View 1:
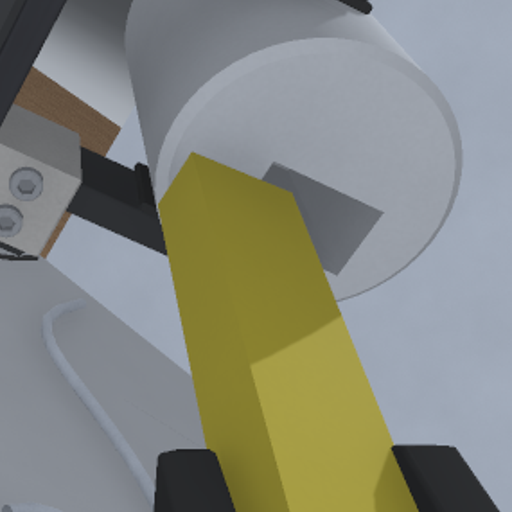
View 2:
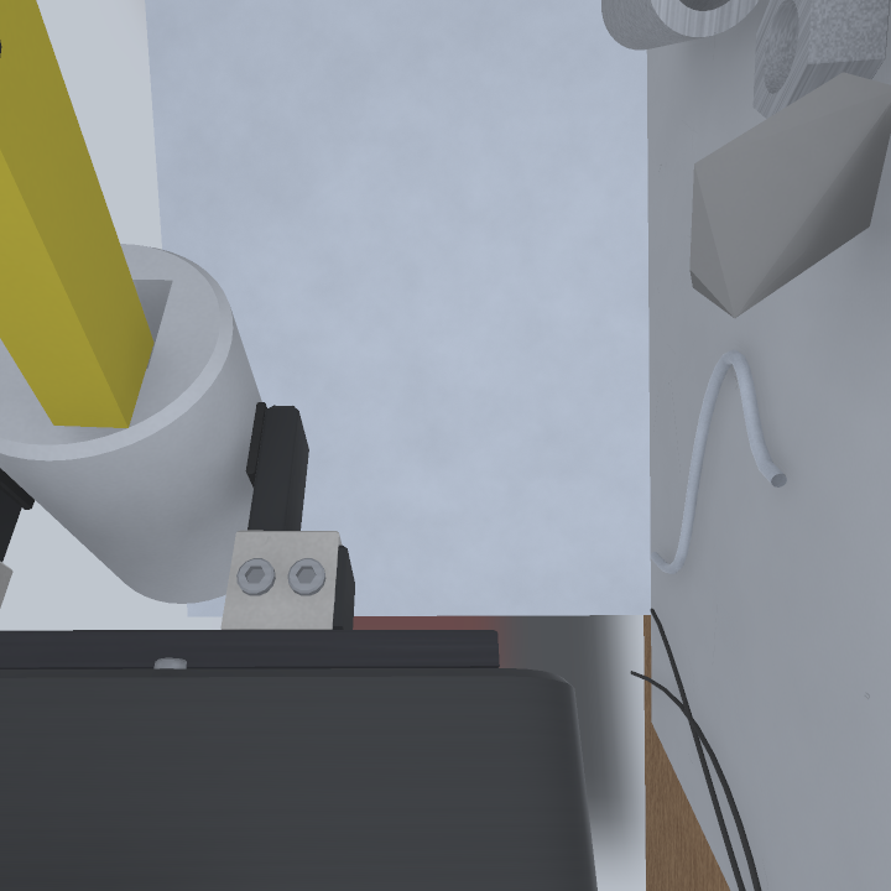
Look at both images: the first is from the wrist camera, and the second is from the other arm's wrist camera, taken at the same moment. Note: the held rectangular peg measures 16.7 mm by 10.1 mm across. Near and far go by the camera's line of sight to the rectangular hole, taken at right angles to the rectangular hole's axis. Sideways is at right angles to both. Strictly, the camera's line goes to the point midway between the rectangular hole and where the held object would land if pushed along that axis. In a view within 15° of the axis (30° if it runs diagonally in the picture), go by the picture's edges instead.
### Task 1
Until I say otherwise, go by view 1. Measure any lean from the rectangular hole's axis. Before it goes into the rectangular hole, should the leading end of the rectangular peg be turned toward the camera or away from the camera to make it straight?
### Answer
away
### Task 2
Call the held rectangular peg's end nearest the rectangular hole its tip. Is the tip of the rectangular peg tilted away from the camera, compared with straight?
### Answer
No
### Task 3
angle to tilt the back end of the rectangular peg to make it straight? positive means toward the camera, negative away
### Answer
+5.5°
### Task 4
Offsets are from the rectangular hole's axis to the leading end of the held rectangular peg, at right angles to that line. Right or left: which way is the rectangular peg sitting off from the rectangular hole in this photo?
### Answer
left
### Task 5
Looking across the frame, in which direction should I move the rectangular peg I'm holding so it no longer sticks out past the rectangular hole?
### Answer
To the right.
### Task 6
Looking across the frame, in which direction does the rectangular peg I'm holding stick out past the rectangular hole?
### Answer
To the left.
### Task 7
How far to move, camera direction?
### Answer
9.3 mm away from the camera.
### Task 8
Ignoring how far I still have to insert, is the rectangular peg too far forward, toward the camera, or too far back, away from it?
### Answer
It's too far forward.
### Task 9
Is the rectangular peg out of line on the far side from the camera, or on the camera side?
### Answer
On the camera side, 9.3 mm.
